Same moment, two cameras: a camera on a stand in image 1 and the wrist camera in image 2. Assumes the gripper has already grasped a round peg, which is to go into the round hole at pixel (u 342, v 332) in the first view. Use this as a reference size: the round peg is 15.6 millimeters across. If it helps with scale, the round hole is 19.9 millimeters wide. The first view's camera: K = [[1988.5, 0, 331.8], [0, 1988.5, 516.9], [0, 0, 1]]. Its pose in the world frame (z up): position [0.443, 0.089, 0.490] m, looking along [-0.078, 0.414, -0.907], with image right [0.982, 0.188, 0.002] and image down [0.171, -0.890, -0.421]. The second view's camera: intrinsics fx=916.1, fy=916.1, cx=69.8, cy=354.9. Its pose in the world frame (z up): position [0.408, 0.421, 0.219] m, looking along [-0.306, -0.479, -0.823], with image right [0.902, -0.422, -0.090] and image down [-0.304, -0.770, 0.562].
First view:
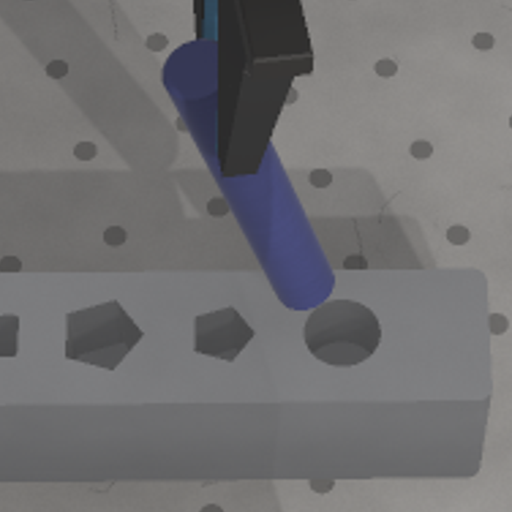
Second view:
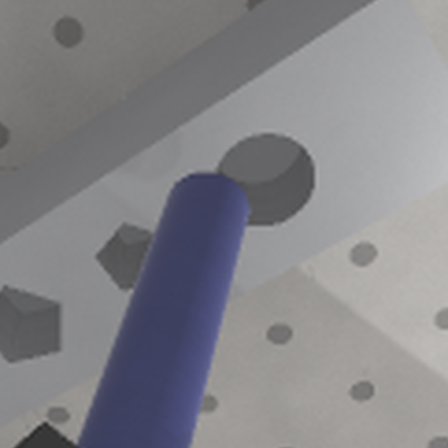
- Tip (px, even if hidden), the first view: (306, 285)
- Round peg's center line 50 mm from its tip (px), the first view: (251, 177)
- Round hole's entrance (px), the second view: (264, 181)
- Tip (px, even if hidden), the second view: (208, 204)
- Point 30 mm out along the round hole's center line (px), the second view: (279, 252)
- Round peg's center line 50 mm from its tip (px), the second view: (152, 385)
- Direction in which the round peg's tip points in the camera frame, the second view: [0.27, -0.66, 0.70]
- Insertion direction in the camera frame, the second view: [0.09, -0.56, 0.82]
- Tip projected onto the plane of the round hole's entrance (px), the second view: (206, 179)
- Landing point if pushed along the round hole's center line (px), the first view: (306, 310)

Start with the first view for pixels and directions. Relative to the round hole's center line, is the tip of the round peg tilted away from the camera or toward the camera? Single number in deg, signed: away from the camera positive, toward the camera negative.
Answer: +0.8

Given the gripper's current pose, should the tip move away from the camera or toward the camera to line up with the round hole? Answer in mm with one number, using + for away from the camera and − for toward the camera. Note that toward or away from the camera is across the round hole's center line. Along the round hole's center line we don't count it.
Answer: -6.8

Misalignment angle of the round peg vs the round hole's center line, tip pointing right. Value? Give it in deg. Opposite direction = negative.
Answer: +14.0

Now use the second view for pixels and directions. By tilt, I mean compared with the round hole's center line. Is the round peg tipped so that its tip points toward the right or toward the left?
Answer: Its tip points toward the right.

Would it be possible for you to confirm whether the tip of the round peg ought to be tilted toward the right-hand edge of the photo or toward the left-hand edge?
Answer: It ought to be tilted toward the left-hand edge.
